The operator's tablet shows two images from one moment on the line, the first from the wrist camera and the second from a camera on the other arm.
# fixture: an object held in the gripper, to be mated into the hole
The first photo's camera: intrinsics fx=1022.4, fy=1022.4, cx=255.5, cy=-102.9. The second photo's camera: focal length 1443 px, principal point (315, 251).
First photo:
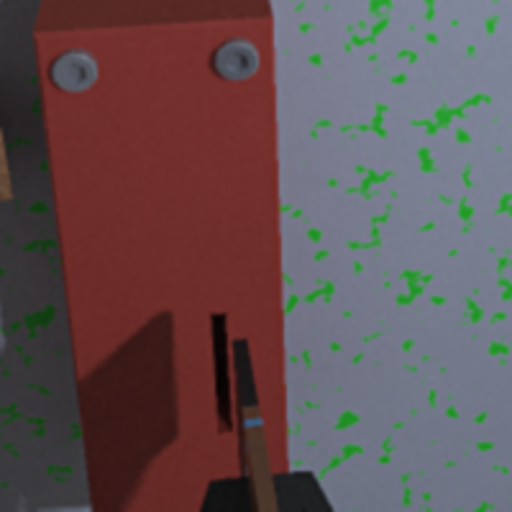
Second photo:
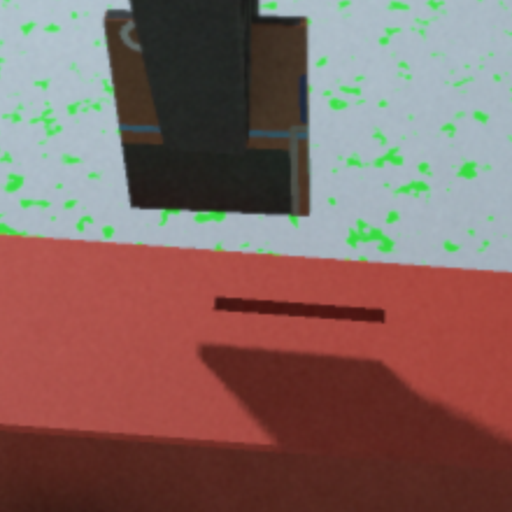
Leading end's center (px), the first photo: (243, 408)
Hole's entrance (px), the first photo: (221, 374)
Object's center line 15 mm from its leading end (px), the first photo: (257, 499)
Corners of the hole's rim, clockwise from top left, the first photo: (210, 314), (226, 312), (232, 432), (217, 433)
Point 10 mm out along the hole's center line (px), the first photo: (224, 426)
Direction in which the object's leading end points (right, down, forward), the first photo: [-0.13, -0.29, 0.95]
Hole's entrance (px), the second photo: (299, 309)
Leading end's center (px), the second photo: (220, 208)
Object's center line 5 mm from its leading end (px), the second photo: (218, 181)
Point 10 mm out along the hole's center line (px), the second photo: (300, 265)
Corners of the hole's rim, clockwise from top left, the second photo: (215, 296), (385, 309), (384, 323), (213, 310)
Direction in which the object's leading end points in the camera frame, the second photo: [0.01, 0.68, 0.74]
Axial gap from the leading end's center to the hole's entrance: 18 mm
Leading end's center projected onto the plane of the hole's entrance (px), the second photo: (223, 288)
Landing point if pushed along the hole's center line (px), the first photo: (235, 317)
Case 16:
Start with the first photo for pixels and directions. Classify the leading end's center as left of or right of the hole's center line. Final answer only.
Right
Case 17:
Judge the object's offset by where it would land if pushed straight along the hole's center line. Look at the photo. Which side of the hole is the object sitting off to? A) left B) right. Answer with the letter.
B
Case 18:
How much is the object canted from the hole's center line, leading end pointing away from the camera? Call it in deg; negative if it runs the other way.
+2
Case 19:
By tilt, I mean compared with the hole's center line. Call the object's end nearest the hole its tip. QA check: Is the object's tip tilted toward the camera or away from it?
The tip is tilted 2° away from the camera.
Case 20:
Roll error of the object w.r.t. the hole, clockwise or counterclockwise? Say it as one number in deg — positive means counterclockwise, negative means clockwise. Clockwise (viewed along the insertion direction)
0
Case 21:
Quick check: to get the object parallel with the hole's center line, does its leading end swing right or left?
Right
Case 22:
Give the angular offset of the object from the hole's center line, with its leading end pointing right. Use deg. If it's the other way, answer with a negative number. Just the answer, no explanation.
-3
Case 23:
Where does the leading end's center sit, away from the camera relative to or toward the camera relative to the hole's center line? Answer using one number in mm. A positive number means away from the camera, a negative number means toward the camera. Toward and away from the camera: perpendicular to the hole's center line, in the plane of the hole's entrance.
-11
